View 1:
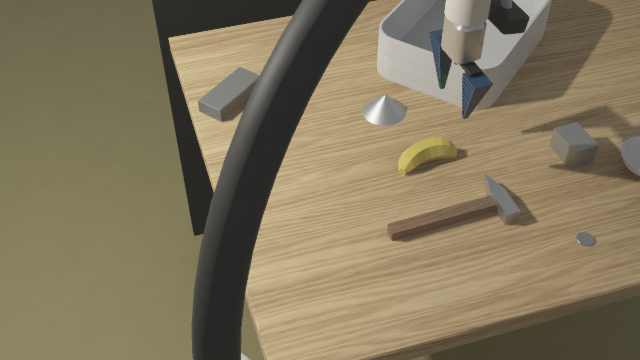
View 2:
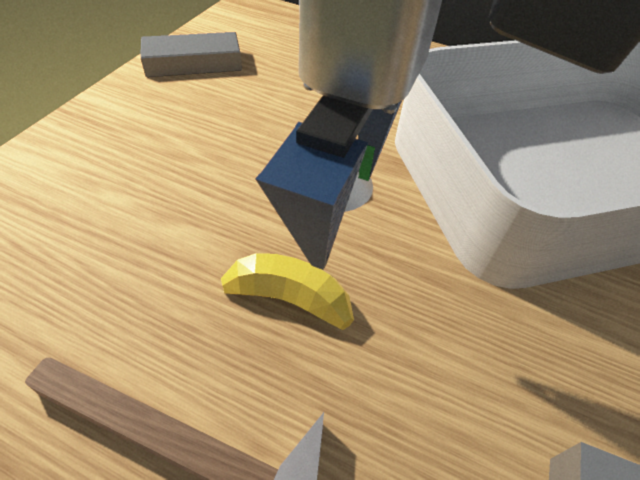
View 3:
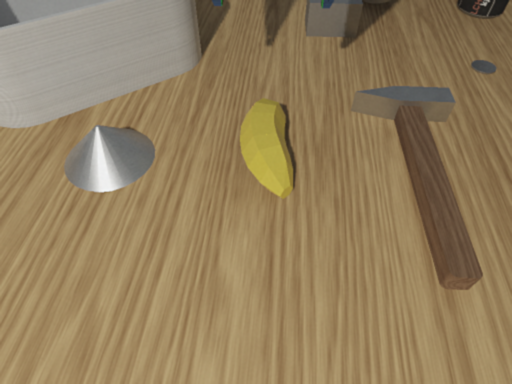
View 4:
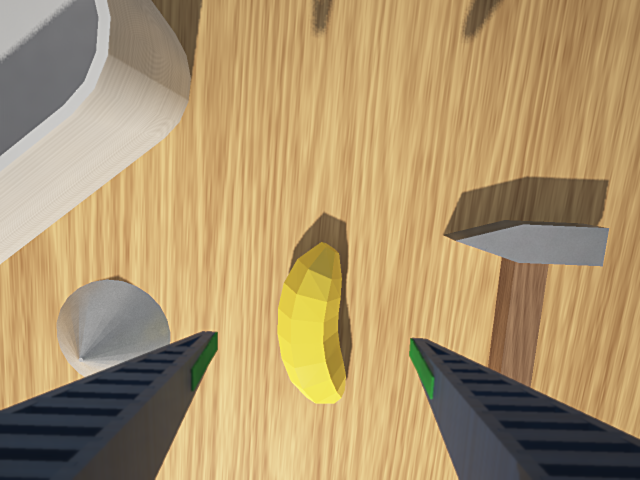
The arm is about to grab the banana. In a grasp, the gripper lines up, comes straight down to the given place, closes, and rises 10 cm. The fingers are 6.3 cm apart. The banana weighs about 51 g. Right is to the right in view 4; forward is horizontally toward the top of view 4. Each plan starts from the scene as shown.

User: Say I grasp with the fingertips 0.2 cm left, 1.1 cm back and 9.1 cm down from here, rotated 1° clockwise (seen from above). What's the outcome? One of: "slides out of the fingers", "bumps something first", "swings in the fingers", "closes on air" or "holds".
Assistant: holds

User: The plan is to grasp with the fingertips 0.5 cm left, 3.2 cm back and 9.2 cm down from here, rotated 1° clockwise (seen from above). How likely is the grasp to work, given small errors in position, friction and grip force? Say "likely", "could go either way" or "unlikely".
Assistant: likely

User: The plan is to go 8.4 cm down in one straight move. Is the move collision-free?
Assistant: Yes.
